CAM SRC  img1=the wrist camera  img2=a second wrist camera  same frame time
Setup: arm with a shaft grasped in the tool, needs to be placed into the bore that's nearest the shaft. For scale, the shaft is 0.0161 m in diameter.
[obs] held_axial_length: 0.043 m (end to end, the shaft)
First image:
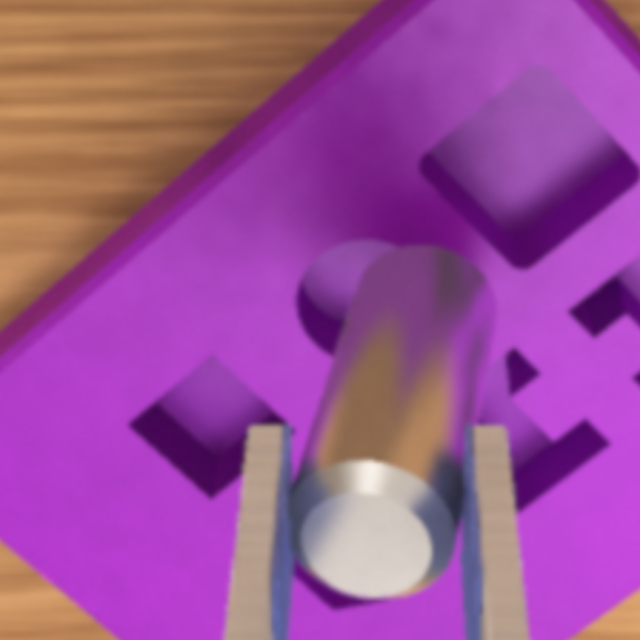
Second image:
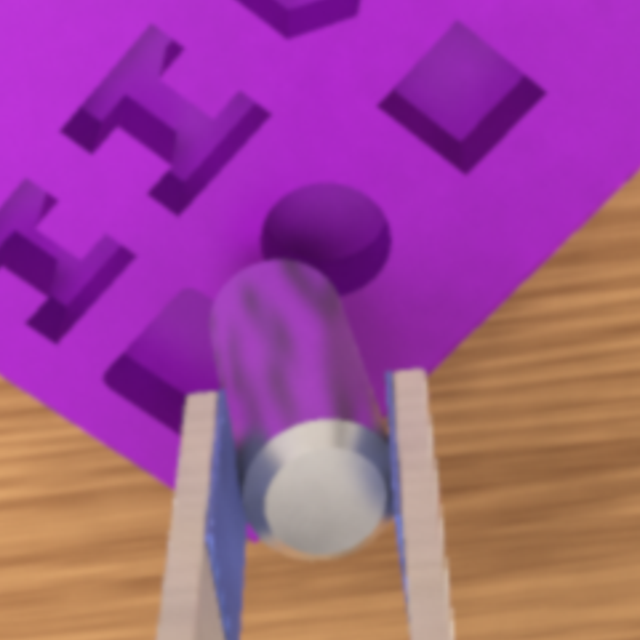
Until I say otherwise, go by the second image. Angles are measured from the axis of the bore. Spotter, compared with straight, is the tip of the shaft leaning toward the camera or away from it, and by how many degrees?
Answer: Away from the camera, 6°
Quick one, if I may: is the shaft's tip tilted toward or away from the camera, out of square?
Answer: Away
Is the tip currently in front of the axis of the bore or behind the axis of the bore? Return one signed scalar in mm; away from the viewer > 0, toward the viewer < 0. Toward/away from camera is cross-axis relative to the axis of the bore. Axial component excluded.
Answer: 5.8
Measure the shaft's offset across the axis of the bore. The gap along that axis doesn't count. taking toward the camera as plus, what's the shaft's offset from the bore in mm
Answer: -5.8 mm
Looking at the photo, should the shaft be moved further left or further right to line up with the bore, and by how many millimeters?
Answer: Further right, 6.2 mm
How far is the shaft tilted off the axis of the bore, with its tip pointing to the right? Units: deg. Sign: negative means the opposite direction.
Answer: -8
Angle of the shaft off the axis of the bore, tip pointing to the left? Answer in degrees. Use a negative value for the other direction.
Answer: 8
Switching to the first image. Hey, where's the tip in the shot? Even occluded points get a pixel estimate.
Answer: [427, 298]
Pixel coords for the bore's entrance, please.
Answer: [365, 303]
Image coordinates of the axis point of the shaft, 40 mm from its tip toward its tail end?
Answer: [371, 523]
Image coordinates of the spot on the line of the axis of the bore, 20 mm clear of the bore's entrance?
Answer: [364, 390]
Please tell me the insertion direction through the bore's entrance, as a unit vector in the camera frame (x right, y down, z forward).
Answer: [-0.01, -0.42, 0.91]
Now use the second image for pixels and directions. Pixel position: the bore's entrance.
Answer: [325, 241]
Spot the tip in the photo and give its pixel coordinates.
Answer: [274, 314]
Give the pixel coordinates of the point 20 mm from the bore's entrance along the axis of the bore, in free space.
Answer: [326, 325]
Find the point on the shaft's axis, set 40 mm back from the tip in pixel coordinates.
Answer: [321, 485]
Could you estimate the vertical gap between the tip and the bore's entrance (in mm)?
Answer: 8.0 mm
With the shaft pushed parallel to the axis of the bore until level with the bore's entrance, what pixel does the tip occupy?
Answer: [275, 281]
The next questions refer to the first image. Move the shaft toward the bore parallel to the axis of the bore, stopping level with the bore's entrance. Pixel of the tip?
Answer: [426, 266]
